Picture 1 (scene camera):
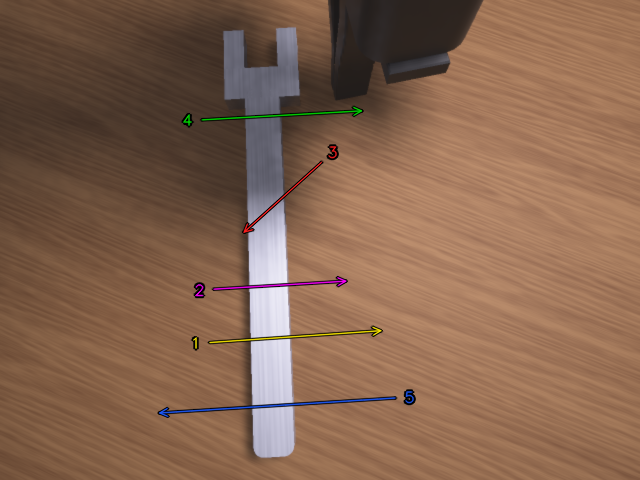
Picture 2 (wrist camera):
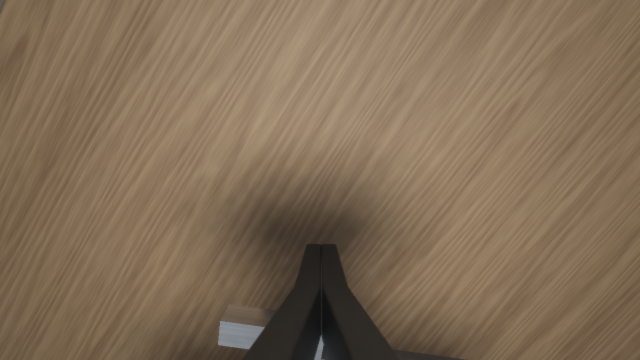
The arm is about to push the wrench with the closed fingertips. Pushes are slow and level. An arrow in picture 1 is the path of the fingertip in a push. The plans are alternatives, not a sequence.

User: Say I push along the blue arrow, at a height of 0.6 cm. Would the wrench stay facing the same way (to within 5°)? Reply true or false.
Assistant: false

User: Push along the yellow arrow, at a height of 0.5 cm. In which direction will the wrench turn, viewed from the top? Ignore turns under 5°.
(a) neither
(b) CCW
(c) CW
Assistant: b

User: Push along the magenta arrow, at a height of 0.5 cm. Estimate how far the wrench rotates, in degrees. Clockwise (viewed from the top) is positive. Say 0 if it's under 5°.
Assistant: -28
